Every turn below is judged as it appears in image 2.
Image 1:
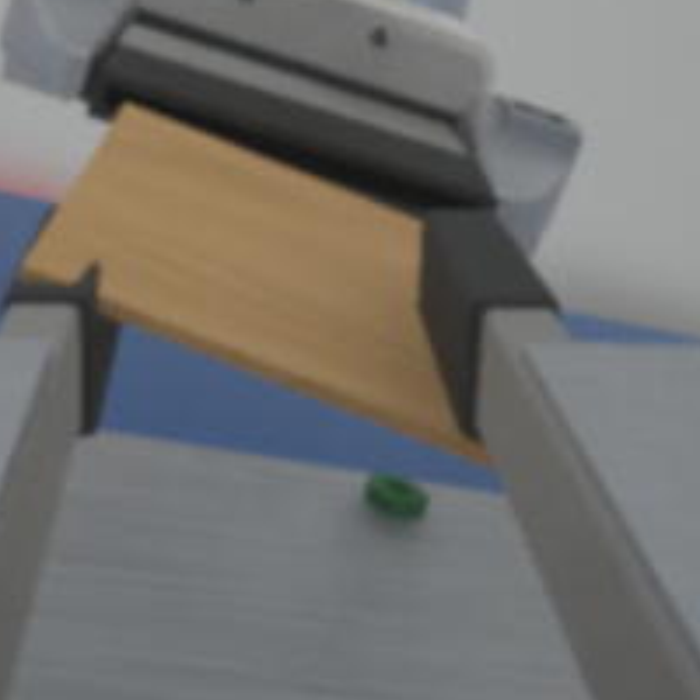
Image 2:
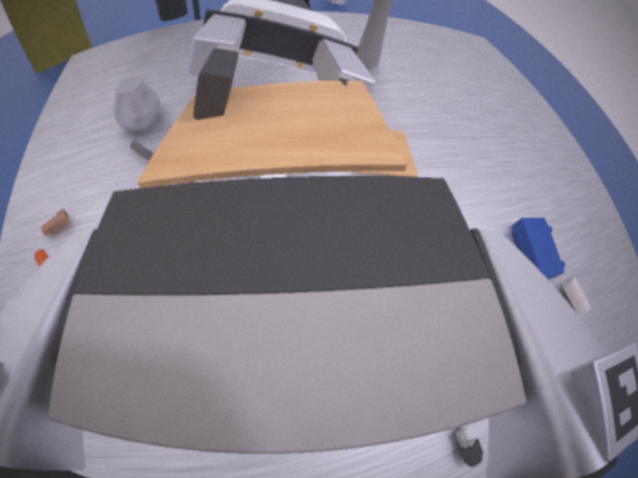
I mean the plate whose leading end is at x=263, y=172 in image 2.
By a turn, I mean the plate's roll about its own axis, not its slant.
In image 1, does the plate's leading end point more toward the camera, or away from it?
Away

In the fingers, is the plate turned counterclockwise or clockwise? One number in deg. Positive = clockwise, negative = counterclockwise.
-20.9
